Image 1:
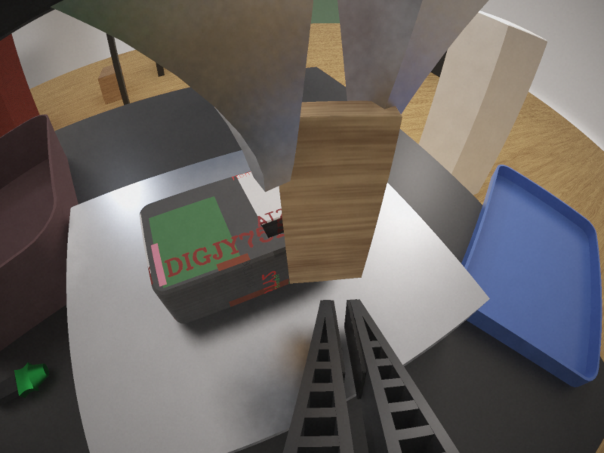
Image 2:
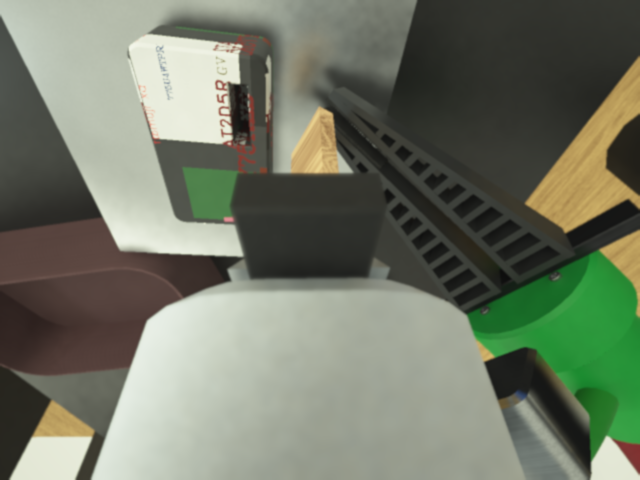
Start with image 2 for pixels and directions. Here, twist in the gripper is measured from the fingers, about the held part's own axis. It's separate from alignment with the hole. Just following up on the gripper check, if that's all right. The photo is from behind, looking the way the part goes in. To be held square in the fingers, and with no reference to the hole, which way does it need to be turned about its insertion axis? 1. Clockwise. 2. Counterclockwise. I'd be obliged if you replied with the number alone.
2
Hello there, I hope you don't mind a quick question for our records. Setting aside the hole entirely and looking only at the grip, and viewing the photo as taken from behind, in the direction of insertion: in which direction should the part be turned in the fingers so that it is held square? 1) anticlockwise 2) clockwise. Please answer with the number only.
1
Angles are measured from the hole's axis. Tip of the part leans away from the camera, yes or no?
No
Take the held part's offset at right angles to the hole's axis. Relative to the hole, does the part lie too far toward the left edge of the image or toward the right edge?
It lies too far toward the right edge.
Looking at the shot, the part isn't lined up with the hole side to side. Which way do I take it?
Left
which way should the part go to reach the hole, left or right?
left
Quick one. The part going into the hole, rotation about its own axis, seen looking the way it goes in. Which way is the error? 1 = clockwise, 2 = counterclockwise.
1
